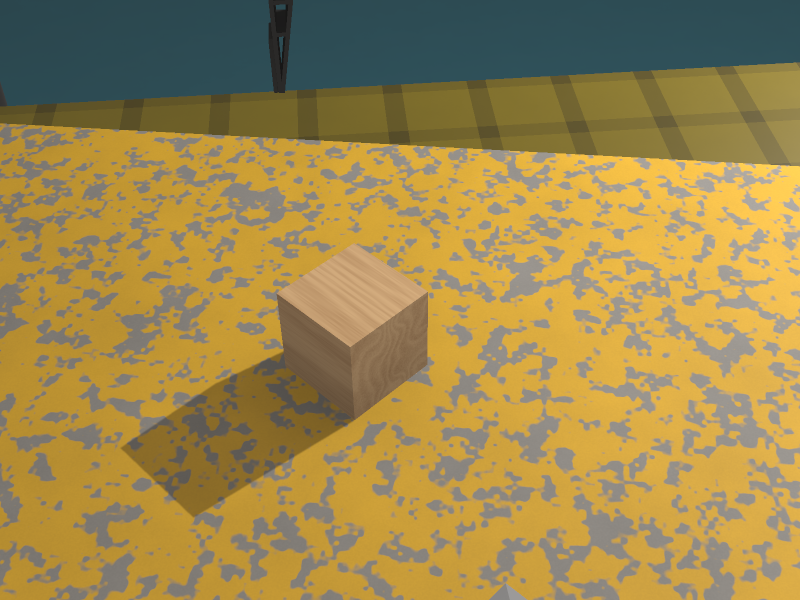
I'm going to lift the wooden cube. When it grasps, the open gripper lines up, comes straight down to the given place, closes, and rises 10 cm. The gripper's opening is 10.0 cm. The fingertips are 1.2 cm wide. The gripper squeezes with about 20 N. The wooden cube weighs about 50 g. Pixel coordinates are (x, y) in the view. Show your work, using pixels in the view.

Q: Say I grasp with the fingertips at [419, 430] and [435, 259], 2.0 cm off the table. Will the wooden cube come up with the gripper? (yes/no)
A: Way in: clear.
The fingers overlap it by 2.3 cm from their tips.
They meet a corner or a slope.
That's too steep for friction to hold.
Answer: no
